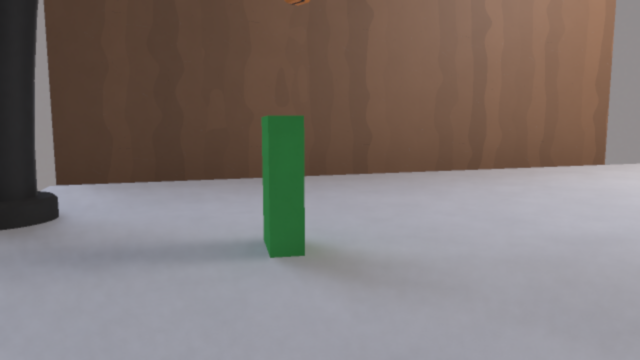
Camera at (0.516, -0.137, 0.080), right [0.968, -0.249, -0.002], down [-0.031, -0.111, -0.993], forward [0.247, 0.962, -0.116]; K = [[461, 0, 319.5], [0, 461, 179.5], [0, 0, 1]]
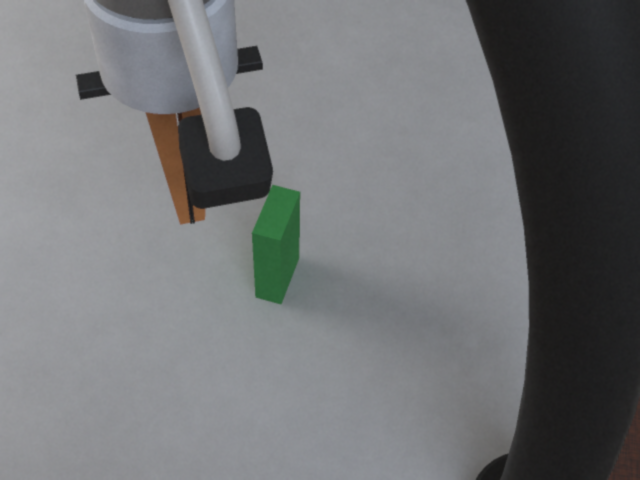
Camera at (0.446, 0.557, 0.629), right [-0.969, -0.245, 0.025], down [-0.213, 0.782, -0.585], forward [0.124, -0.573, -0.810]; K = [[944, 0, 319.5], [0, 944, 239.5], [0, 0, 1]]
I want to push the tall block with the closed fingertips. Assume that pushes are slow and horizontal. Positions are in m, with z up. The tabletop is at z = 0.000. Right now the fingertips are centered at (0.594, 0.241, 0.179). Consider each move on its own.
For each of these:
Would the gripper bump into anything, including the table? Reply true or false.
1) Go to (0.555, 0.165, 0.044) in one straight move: true
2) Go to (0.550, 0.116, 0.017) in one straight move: true
